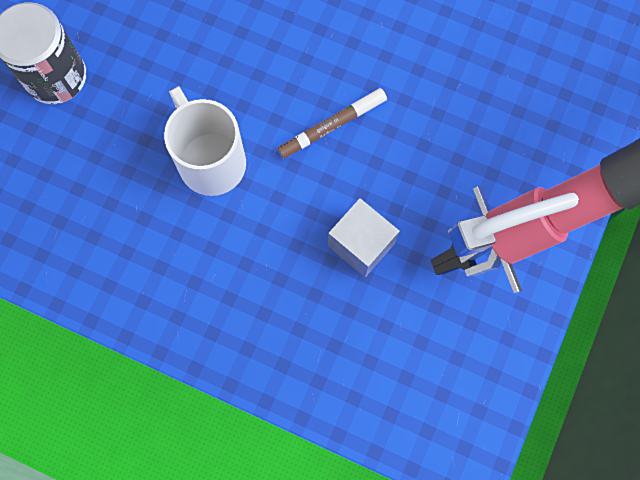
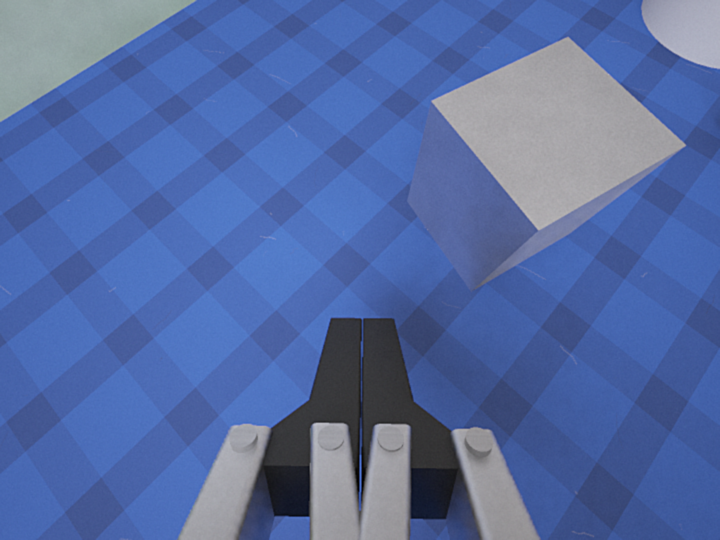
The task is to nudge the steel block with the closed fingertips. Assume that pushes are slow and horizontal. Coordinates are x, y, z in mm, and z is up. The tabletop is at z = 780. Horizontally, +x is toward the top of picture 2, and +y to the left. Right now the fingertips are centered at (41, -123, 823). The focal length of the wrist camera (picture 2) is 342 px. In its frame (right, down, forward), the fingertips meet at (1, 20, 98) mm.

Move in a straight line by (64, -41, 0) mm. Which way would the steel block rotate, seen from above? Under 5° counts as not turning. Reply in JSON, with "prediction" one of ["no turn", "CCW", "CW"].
{"prediction": "CW"}

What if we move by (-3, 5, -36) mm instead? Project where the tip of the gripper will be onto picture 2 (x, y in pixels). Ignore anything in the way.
(348, 361)

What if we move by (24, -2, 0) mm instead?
(368, 263)
